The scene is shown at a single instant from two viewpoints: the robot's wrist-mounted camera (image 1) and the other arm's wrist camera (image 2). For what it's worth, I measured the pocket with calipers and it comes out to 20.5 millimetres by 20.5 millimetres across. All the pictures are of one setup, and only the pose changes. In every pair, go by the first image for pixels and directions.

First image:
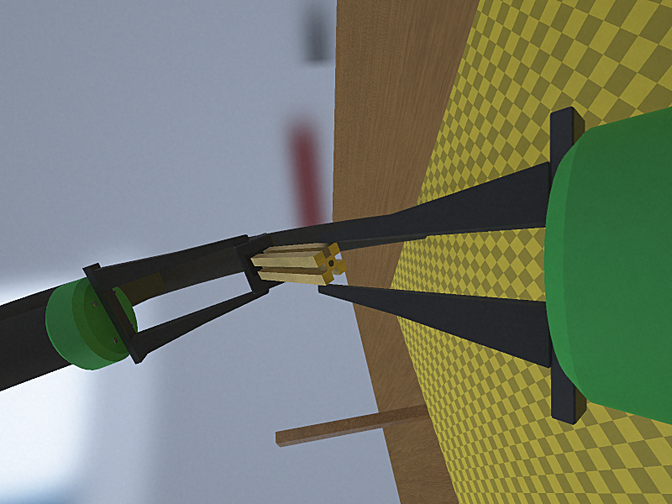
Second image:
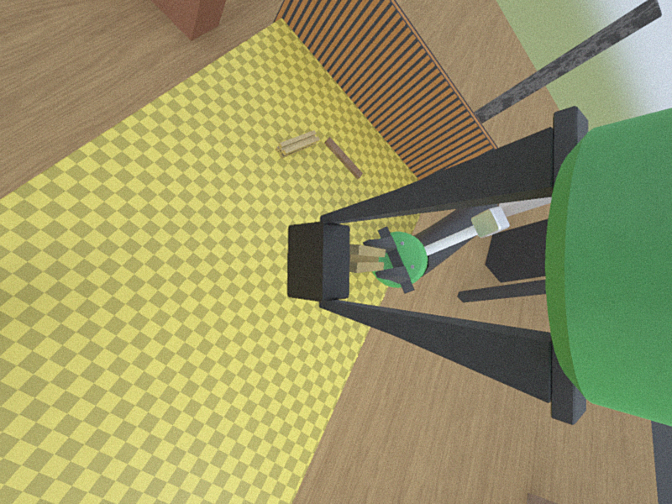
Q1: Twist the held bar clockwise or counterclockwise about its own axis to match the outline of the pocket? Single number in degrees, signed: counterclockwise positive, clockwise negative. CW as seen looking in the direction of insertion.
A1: -6
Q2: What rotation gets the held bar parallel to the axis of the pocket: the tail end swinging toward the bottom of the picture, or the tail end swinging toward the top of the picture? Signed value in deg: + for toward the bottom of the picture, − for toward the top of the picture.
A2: 7
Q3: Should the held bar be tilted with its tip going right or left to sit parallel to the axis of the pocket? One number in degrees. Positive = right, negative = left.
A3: 21
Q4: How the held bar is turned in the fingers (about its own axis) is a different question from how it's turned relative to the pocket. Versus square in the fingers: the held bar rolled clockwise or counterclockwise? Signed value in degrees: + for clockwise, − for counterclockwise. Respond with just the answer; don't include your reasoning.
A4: -29
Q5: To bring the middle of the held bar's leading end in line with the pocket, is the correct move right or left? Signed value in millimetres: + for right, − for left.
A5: -3.2
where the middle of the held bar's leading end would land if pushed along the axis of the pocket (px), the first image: (263, 260)
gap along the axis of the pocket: 15.6 mm

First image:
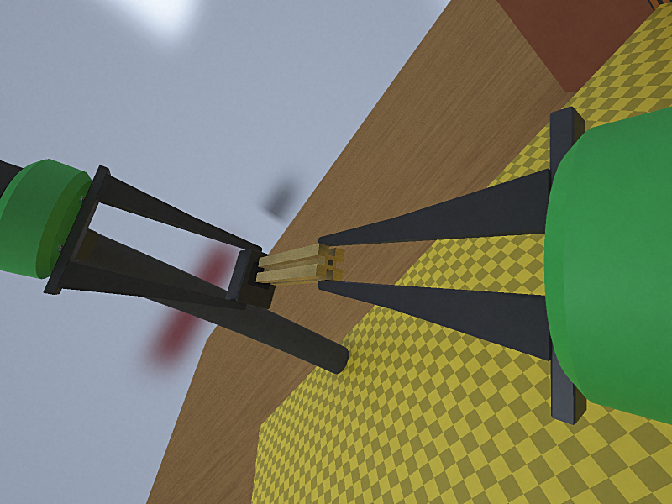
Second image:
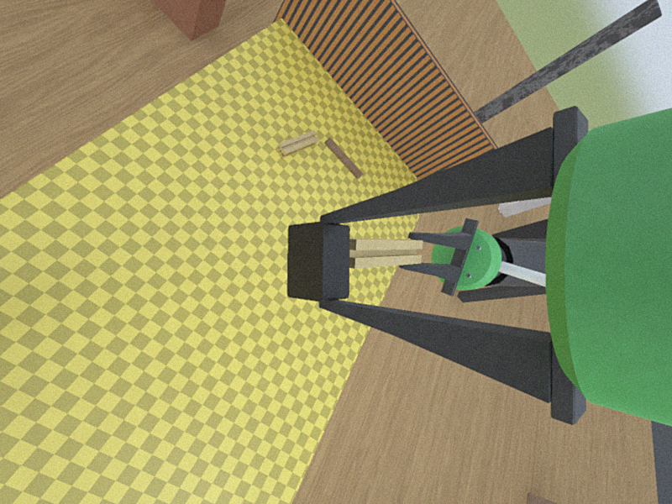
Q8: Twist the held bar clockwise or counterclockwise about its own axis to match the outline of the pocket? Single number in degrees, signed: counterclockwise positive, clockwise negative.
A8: -6
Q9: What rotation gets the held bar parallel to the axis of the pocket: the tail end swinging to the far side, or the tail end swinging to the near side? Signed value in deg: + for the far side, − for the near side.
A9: 1
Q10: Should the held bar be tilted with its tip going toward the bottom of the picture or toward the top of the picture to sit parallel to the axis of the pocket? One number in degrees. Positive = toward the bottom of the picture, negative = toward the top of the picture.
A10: -3
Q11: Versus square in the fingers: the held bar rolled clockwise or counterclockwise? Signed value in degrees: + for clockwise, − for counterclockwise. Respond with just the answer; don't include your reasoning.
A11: 11
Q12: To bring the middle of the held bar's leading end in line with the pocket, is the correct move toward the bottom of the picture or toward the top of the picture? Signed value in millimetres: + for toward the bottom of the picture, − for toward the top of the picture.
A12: 3.1
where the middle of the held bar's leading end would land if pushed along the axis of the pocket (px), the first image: (262, 272)
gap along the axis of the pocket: 12.3 mm
